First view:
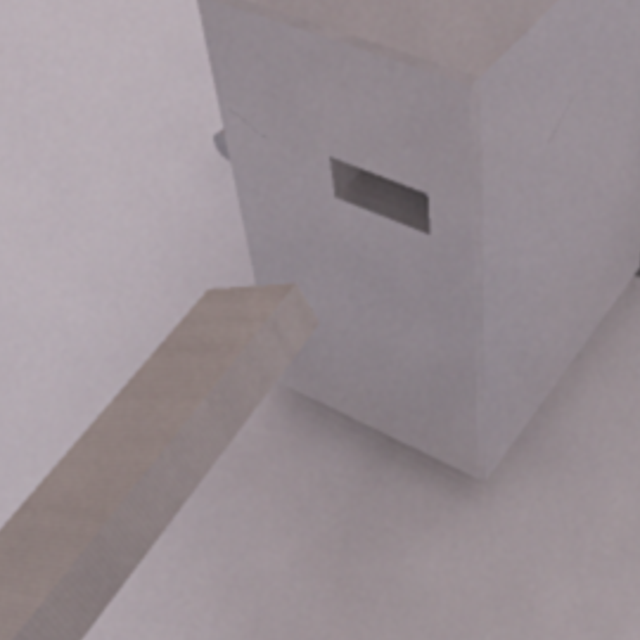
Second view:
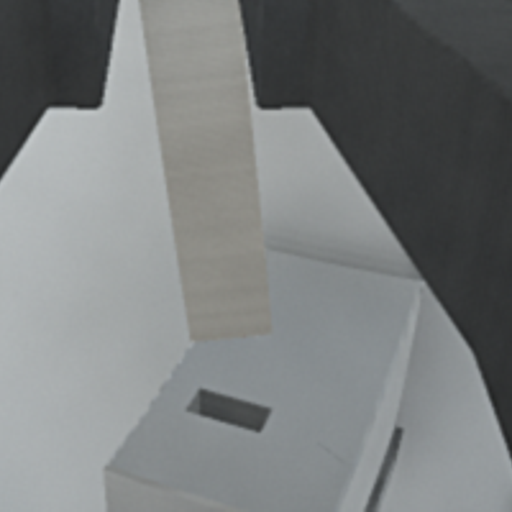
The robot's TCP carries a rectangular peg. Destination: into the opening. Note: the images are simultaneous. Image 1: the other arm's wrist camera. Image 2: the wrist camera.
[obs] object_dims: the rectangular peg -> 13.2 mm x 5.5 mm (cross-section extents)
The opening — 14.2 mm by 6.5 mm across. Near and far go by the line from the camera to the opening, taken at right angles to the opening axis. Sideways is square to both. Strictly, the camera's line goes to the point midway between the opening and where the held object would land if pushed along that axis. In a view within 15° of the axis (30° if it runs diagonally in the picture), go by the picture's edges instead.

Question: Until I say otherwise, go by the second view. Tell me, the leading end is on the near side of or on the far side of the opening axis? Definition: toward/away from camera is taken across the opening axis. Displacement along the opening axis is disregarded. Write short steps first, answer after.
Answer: The second view: leading end at [231, 328], opening at [229, 410]
The first view: leading end at [264, 303], opening at [379, 195]
Let g be the gap along the axis, d the offset away from the second view's camera, and s the offset to the right in the second view
s ≈ -0.4 mm
In the second view it looks 13.8 mm out along the axis: 0.66 g + 0.75 d = 13.8
In the first view it looks -0.7 mm across the axis (right is positive): 0.83 d - 0.56 s = -0.7
Solving: g = 22.2 mm, d = -1.1 mm
Final answer: Near side
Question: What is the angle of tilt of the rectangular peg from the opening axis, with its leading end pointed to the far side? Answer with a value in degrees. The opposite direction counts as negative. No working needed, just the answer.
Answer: -1
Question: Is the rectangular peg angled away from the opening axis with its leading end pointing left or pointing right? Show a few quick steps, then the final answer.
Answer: Leading end at [231, 328]
50 mm back along its center line: [197, 60]
If it were straight, that would be at [240, 62]
The difference has a component of 43.7 px left
At about 7.29 px/mm, that's 43.7 / 7.29 = 6.0 mm
Its back end leans asin(6.0 / 50) = 7° that way, so its leading end points right
Final answer: Right
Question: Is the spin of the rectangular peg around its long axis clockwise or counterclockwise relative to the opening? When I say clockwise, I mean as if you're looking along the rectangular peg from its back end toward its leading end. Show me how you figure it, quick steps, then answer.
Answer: Across its leading end, its midline runs from [190, 332] to [271, 324]
Matched to the opening, that would run from [194, 321] to [269, 335]
So it's rolled about 25° counterclockwise
Final answer: Counterclockwise
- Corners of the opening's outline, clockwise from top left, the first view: [329, 156], [428, 194], [430, 235], [334, 197]
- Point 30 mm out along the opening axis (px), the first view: [220, 356]
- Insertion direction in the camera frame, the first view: [0.54, -0.62, 0.57]
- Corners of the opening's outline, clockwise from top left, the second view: [199, 387], [273, 408], [260, 433], [185, 410]
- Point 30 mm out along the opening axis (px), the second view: [235, 290]
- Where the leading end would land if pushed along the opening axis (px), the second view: [227, 414]
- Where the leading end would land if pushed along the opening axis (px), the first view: [379, 188]
